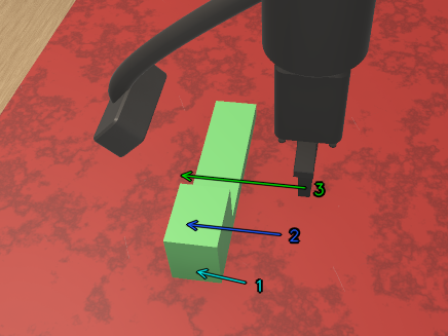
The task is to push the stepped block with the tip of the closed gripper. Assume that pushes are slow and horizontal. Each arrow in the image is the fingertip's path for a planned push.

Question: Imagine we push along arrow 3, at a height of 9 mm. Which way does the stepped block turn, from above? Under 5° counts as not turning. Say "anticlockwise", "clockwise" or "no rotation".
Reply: anticlockwise
